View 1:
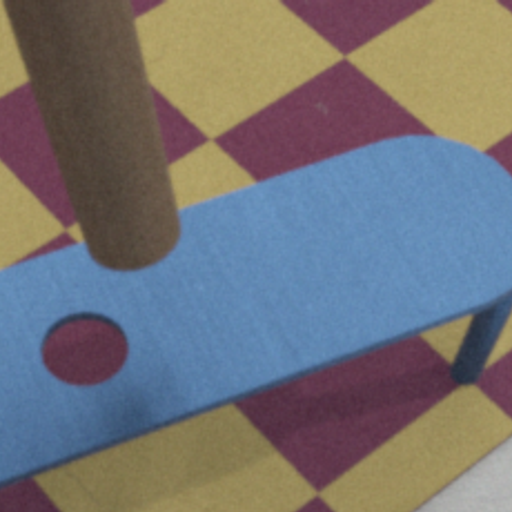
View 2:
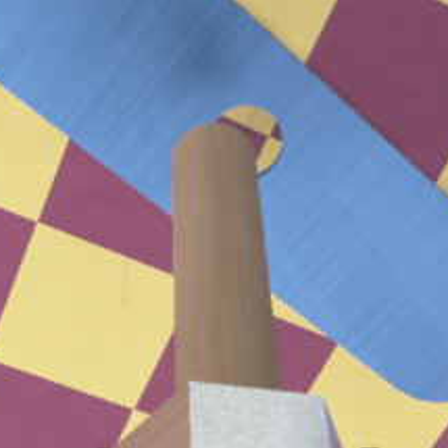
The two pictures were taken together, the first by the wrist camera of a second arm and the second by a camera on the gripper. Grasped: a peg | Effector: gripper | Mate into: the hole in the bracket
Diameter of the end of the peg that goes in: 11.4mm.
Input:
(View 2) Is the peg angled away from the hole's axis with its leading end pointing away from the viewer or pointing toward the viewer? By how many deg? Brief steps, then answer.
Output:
If it were straight, the peg would be seen about 22° from end-on
It's seen about 33° from end-on
Its rear end leans 33 - 22 = 11° away from the viewer, so its leading end points toward the viewer
Final answer: toward, 11°

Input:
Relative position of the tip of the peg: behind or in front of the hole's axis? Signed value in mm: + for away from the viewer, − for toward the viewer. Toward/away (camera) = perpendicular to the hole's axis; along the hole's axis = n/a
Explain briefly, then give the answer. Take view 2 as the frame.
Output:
View 2: leading end at (213, 161), hole at (245, 144)
View 1: leading end at (133, 234), hole at (84, 348)
Let g be the gap along the axis, d the offset away from view 2's camera, and s the offset to the right in view 2
s ≈ -4.8 mm
In view 2 it looks 1.5 mm out along the axis: 0.36 g + 0.93 d + 0.04 s = 1.5
In view 1 it looks 12.2 mm out along the axis: 0.56 g + 0.37 d - 0.74 s = 12.2
Solving: g = 19.1 mm, d = -5.6 mm
Final answer: -5.6

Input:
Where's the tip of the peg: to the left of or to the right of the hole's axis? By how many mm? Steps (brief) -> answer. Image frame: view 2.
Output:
Leading end at (213, 161), hole at (245, 144)
Gap along the axis ≈ 19.2 mm
Pushed straight in, it lands at (209, 111)
Its miss has a component of 31.9 px to the left
Scale that way ≈ 6.66 px/mm
Offset = 31.9 / 6.66 = 4.8 mm
Final answer: left, 4.8 mm
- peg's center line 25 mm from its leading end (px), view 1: (79, 46)
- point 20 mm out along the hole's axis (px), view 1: (72, 249)
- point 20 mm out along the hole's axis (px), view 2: (254, 198)
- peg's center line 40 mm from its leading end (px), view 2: (227, 369)
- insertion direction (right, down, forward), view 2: [-0.05, -0.62, 0.78]
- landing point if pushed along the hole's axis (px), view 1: (137, 331)
